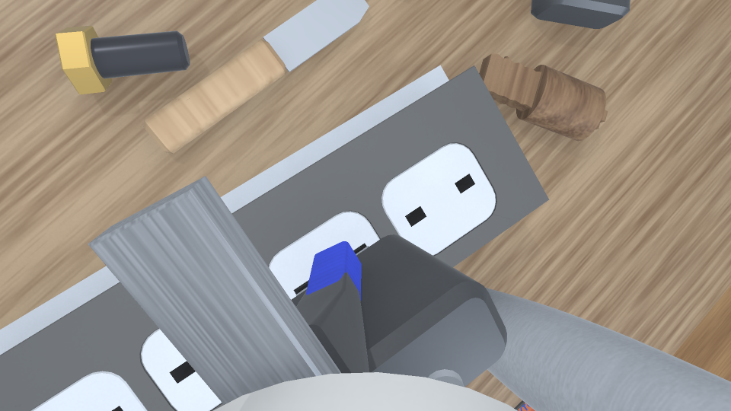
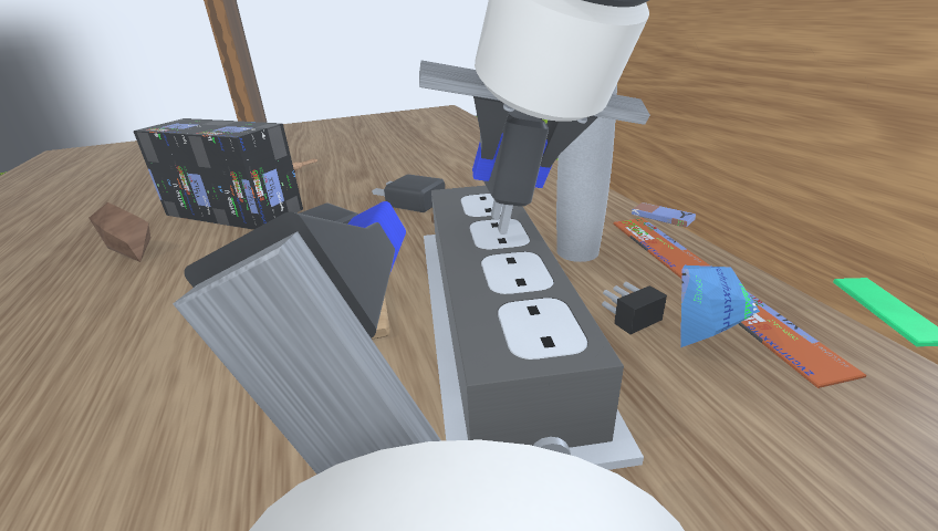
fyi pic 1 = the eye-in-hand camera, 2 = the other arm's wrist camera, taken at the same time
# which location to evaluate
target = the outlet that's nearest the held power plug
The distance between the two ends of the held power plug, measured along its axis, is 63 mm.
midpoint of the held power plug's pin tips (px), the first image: (335, 274)
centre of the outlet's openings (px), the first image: (333, 271)
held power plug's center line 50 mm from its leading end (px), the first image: (396, 347)
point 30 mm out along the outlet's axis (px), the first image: (347, 289)
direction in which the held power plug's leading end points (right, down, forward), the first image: [-0.34, -0.18, 0.92]
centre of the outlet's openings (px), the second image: (498, 232)
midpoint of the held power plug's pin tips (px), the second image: (498, 224)
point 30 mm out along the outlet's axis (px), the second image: (497, 183)
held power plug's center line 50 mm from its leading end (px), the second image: (516, 138)
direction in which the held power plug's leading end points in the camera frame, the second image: [-0.17, 0.89, 0.43]
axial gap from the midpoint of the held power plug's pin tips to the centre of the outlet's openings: 5.1 mm
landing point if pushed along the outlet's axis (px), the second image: (498, 232)
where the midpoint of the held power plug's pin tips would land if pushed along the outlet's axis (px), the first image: (333, 271)
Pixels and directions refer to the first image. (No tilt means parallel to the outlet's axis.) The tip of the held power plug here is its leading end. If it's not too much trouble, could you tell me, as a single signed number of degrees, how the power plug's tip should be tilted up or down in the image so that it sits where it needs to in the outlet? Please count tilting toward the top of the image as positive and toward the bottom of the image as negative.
-9.8°
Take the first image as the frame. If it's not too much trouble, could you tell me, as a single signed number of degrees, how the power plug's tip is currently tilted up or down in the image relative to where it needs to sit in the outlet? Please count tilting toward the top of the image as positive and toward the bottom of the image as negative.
+9.8°
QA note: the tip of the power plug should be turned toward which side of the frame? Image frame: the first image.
Right
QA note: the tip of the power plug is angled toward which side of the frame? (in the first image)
Left
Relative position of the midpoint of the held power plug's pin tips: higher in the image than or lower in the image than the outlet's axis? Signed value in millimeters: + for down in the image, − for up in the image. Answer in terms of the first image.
0.0
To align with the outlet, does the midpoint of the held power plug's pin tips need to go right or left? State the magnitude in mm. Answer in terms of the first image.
0.0 mm
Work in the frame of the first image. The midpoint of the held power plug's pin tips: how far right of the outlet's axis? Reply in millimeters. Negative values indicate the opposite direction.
0.0
